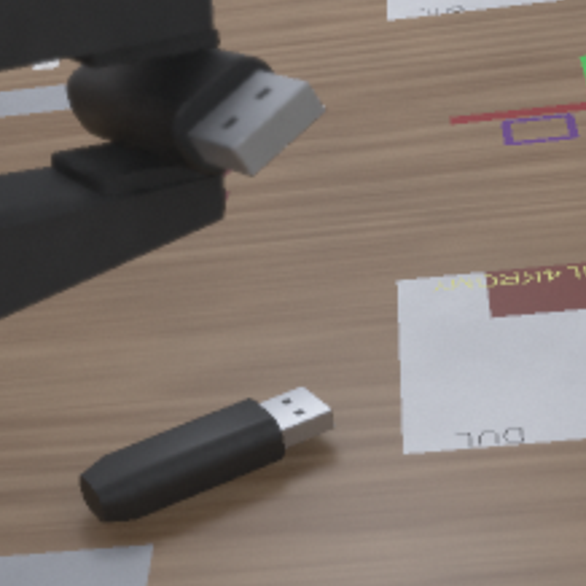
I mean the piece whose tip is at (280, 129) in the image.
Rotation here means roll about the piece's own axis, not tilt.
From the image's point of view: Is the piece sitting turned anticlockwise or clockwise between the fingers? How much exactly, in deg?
30° anticlockwise

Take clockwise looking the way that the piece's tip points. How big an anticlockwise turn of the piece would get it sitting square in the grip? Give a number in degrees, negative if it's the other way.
30

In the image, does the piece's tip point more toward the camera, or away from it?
toward
